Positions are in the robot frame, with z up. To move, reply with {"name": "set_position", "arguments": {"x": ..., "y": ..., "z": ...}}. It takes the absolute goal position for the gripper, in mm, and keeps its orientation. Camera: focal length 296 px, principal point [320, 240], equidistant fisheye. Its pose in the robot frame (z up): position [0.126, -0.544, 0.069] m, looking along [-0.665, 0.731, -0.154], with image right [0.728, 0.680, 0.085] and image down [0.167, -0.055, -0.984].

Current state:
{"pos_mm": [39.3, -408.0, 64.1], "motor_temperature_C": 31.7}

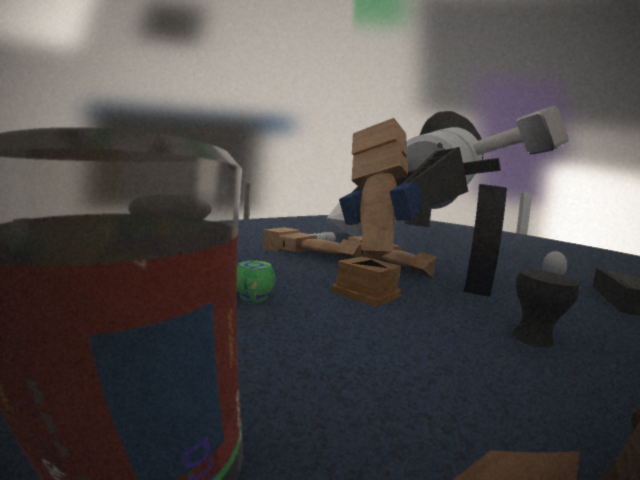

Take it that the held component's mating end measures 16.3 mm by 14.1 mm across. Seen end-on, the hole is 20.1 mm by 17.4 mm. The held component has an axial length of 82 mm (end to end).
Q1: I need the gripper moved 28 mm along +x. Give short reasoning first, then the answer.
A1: Now at [39.3, -408.0, 64.1]
Move by [28.0, 0.0, 0.0]
x: 39.3 + 28.0 = 67.3
y: -408.0 + 0.0 = -408.0
z: 64.1 + 0.0 = 64.1
Answer: {"name": "set_position", "arguments": {"x": 67.3, "y": -408.0, "z": 64.1}}
